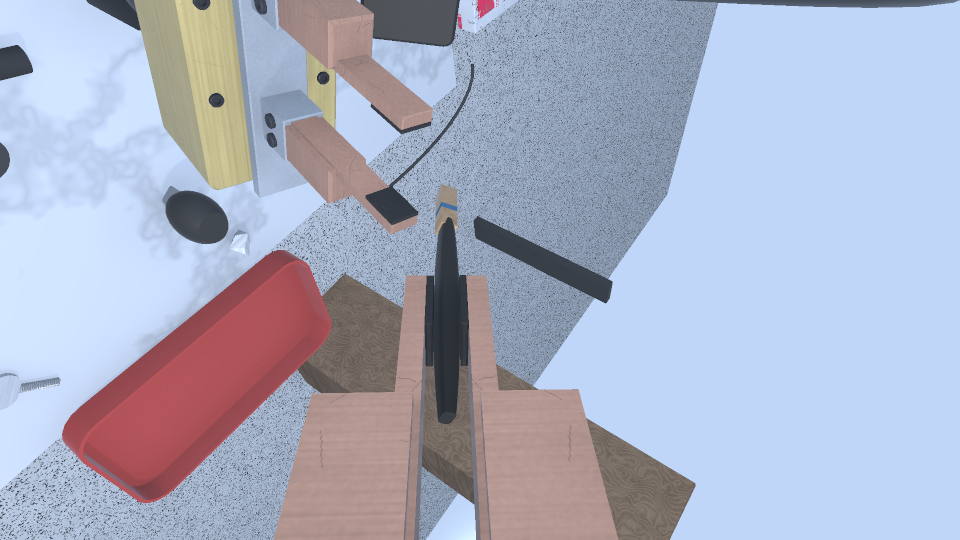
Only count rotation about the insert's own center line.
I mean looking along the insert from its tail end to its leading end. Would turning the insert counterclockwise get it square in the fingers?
Yes
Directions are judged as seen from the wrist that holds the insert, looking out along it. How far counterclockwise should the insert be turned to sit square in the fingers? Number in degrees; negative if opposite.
22
